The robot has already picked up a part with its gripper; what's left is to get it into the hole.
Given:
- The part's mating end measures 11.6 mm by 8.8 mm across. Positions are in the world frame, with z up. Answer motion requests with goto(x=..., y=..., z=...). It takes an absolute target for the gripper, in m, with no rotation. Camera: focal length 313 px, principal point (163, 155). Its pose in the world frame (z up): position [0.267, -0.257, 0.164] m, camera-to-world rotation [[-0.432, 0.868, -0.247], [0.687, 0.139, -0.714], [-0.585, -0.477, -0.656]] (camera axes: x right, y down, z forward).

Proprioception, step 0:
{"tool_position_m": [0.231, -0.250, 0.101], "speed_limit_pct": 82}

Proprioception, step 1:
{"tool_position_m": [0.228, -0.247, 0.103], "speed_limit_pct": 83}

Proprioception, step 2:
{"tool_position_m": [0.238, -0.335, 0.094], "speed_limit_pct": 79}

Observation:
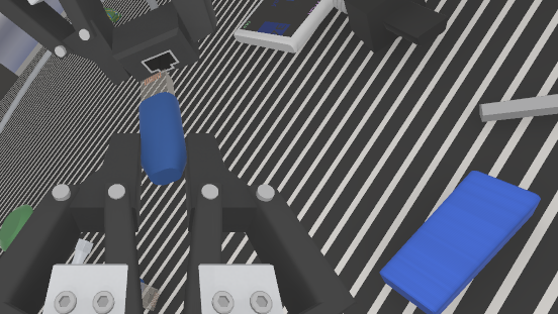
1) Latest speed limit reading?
79%
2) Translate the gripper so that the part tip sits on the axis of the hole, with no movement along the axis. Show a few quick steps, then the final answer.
Now at [0.238, -0.335, 0.094]
Move by [-0.001, 0.002, 0.001]
x: 0.238 - 0.001 = 0.237
y: -0.335 + 0.002 = -0.333
z: 0.094 + 0.001 = 0.095
=> goto(x=0.237, y=-0.333, z=0.095)
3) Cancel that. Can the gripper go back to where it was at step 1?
goto(x=0.228, y=-0.247, z=0.103)
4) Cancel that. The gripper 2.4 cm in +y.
goto(x=0.238, y=-0.311, z=0.094)
